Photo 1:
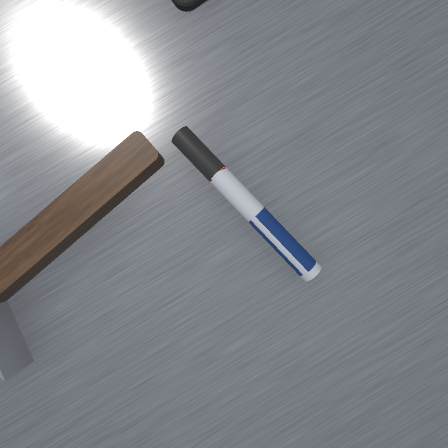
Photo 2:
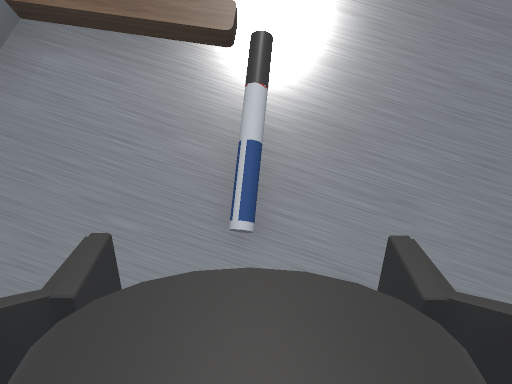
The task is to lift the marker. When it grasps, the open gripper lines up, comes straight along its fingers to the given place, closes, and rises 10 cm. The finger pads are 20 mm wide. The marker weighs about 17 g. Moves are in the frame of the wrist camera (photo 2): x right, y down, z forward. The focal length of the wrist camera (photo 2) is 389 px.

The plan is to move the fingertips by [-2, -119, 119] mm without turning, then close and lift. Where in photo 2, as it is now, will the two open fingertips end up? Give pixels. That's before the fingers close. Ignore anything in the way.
[184, 30] and [315, 32]

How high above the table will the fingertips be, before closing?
48 mm

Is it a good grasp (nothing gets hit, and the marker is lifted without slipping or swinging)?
No
